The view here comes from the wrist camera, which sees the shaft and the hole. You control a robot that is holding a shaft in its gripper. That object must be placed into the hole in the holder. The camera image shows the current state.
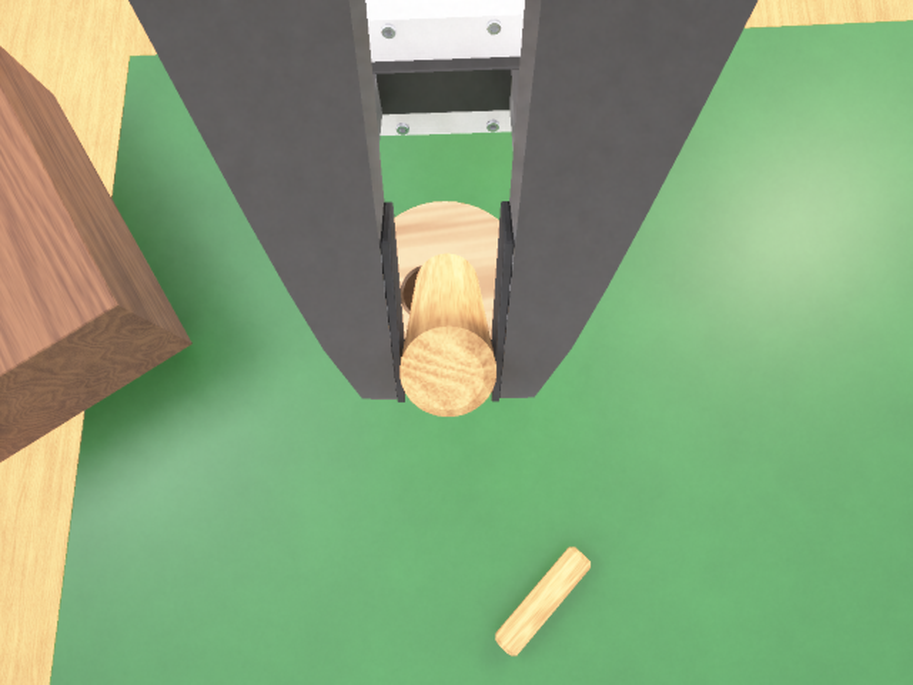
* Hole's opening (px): (429, 293)
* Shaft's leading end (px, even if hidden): (447, 282)
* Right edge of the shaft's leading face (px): (469, 282)
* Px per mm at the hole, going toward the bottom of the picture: 4.1
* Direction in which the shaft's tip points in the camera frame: [-0.02, -0.31, 0.95]
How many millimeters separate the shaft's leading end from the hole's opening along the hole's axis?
Unclear when looking along the axis: about 8 to 25 mm. A side view would help.
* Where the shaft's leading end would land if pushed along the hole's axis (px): (445, 283)
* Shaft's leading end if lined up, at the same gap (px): (429, 293)
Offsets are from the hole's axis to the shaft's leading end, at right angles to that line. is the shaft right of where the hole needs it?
yes
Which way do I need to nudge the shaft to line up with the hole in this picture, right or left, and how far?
Left, 4.0 mm
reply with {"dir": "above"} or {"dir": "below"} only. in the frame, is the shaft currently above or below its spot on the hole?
{"dir": "above"}
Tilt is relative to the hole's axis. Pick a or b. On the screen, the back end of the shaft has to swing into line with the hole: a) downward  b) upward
b
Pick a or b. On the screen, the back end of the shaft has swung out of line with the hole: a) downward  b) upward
a
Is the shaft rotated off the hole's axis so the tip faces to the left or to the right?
Right
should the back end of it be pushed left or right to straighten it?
right
